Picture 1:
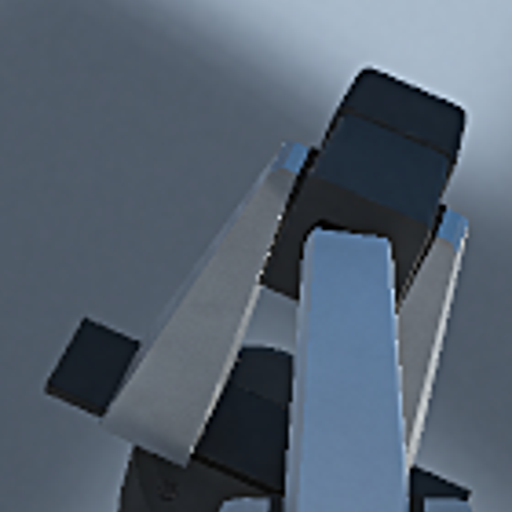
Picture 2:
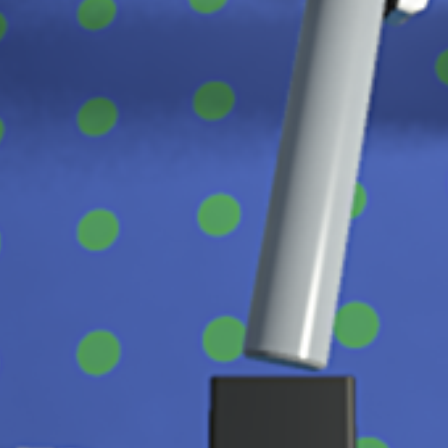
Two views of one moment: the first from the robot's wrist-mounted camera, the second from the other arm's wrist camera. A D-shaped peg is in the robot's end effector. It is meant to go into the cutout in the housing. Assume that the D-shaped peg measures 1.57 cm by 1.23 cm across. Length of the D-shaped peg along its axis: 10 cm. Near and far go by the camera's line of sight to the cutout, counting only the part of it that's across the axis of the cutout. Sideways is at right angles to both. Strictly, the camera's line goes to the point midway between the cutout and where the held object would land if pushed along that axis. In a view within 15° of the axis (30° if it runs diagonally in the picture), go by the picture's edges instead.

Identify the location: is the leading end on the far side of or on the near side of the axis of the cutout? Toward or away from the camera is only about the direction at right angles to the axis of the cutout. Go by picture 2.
far side

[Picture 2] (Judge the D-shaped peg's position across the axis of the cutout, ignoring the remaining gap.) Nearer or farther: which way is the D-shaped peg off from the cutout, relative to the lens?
Farther

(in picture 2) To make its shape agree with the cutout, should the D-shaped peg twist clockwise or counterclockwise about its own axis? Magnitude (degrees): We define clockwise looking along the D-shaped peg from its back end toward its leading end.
14° clockwise

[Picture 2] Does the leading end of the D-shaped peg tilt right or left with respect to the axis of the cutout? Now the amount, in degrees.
9° left

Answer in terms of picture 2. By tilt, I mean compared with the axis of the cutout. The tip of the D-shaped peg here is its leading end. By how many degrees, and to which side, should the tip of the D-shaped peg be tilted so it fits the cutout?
9° to the right
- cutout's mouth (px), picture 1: [345, 256]
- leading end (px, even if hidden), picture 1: [347, 254]
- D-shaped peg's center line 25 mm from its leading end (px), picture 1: [347, 322]
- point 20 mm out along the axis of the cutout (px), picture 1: [327, 302]
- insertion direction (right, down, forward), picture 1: [0.15, -0.24, 0.96]
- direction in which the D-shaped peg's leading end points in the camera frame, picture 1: [0.00, -0.30, 0.95]
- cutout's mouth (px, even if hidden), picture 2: [282, 382]
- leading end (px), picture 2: [283, 363]
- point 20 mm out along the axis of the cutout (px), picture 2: [283, 272]
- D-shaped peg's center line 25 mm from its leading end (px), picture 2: [305, 232]
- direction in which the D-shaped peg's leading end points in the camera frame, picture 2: [-0.16, 0.95, -0.25]
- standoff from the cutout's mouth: 3.6 mm
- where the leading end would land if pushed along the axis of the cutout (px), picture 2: [282, 383]
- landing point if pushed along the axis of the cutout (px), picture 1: [350, 246]

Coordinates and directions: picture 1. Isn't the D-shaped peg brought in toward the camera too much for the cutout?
Yes
